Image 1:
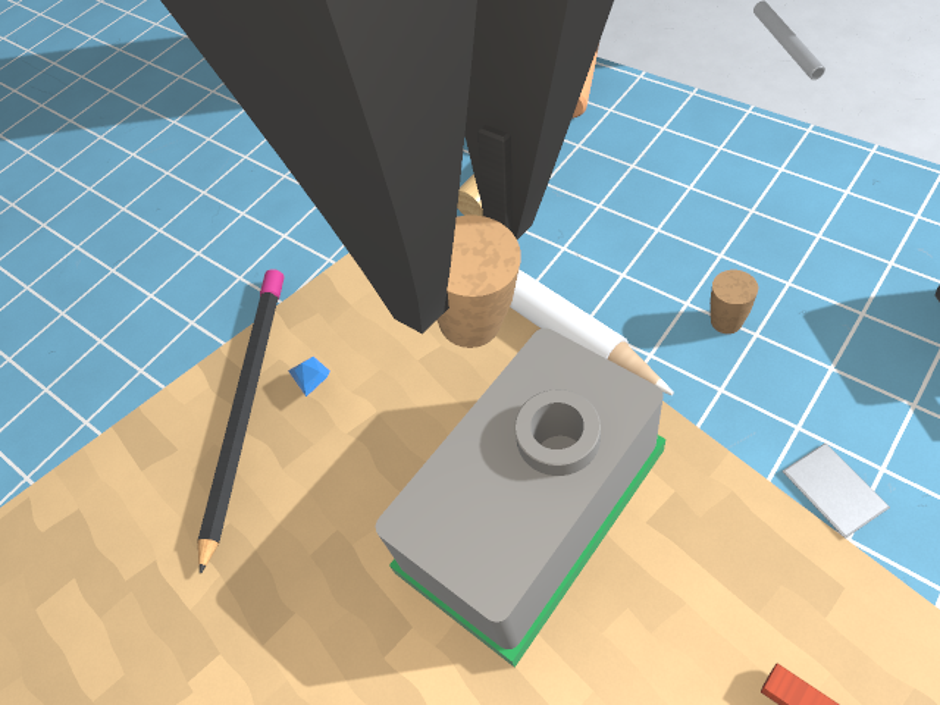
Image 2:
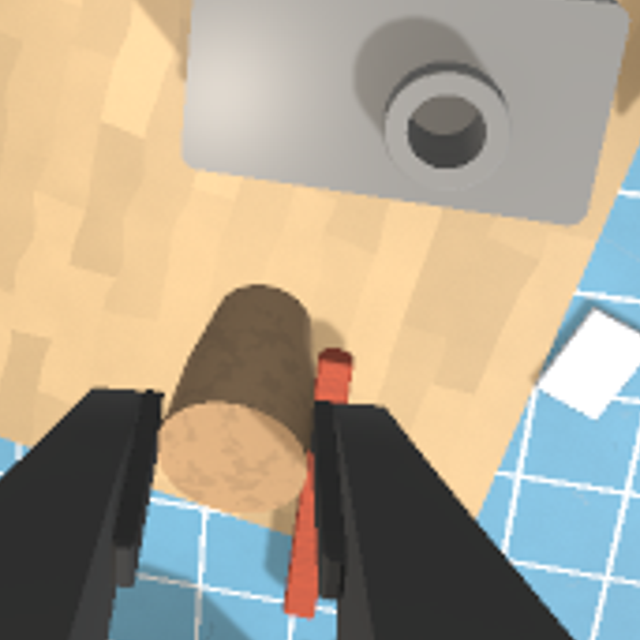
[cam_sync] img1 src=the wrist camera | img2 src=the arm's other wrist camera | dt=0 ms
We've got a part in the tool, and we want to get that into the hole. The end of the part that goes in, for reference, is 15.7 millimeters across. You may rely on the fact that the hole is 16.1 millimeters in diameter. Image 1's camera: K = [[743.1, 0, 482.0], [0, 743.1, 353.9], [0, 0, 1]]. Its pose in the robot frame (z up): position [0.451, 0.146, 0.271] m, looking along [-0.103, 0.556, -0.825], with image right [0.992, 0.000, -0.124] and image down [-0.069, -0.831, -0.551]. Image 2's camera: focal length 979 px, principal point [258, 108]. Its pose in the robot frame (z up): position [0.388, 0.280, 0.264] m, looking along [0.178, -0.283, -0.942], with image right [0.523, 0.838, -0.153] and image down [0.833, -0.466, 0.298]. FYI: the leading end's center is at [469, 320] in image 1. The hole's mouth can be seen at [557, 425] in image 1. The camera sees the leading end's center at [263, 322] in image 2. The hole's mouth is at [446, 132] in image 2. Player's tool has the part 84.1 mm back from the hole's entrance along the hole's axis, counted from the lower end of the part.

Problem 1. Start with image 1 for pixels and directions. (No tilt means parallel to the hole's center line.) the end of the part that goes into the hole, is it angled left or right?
left
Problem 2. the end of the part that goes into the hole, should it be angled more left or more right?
right
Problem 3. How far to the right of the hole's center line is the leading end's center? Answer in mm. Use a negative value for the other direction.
-16.7
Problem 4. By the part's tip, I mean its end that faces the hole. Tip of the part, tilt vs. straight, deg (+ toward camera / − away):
-7°
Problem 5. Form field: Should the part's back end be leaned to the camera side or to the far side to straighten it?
The back end should be leaned 7° to the far side.
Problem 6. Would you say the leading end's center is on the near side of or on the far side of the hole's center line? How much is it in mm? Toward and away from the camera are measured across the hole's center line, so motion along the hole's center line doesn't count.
Near side, 19.1 mm
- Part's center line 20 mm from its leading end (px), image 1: [471, 262]
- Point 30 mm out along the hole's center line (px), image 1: [552, 373]
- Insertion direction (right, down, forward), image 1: [0.12, 0.55, 0.83]
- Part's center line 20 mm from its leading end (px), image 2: [234, 443]
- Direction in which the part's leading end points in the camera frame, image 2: [0.16, -0.47, 0.87]
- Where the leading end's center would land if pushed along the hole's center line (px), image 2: [323, 119]
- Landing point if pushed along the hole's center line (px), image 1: [509, 491]
